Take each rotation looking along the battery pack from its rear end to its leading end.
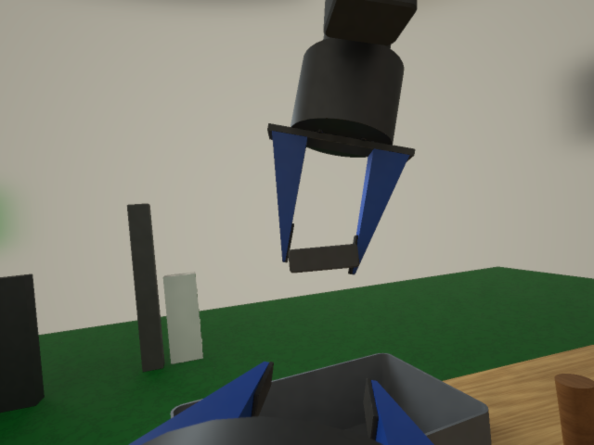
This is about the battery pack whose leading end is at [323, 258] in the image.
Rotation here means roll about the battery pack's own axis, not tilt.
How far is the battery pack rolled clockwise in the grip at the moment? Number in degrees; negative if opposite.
15.4
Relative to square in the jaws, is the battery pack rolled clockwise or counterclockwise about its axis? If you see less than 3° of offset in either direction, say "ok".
Clockwise
